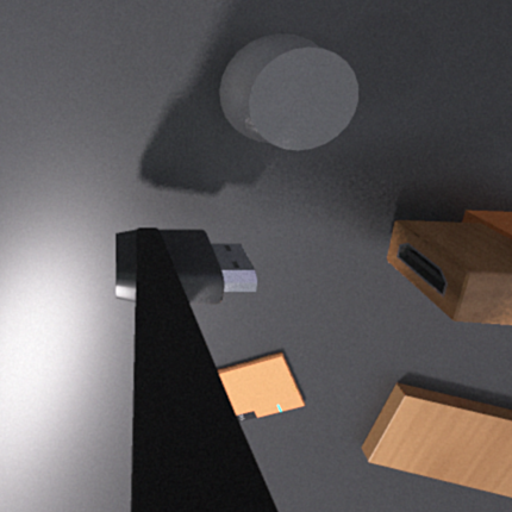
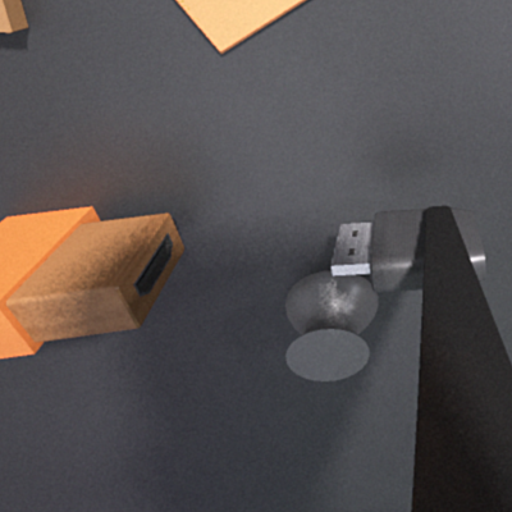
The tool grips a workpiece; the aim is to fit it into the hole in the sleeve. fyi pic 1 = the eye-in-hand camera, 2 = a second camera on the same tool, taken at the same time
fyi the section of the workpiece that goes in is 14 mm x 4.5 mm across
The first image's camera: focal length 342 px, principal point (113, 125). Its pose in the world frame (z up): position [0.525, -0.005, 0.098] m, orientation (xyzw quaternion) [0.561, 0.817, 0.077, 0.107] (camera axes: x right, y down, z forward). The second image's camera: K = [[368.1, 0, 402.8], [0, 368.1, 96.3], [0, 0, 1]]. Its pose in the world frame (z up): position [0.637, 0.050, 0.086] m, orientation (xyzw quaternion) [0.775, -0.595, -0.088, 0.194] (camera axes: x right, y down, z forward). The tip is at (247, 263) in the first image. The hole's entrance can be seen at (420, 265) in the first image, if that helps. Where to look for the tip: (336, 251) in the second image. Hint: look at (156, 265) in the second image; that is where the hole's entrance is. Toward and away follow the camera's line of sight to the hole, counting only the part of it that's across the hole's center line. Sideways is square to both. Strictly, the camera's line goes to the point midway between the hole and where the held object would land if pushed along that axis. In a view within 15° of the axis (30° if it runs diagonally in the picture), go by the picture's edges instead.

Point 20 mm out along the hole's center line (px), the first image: (338, 261)
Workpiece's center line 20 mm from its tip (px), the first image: (169, 263)
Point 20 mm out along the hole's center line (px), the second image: (240, 254)
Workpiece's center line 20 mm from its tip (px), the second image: (419, 246)
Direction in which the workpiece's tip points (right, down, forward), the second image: [-1.00, 0.07, 0.03]
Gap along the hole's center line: 44 mm
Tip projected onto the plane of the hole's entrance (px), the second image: (149, 276)
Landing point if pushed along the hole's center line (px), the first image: (430, 272)
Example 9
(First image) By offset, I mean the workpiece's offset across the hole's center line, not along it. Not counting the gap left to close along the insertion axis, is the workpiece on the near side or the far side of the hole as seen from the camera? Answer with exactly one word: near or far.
near
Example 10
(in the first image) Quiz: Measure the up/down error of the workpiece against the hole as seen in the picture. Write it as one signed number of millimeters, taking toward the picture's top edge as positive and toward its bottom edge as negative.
-2 mm
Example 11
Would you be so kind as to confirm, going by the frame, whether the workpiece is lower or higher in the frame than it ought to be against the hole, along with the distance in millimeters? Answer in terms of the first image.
Lower, 2 mm
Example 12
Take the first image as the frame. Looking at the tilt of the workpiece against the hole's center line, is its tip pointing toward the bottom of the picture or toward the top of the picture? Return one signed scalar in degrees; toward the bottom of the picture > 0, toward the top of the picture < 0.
-3
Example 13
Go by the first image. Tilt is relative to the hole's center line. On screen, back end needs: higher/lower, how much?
Higher, 3°
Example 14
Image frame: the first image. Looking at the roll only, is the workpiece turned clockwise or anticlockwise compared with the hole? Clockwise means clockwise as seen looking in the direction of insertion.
Clockwise
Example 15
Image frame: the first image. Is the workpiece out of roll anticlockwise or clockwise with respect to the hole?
Clockwise
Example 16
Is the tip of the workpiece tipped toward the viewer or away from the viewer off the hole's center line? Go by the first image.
Away
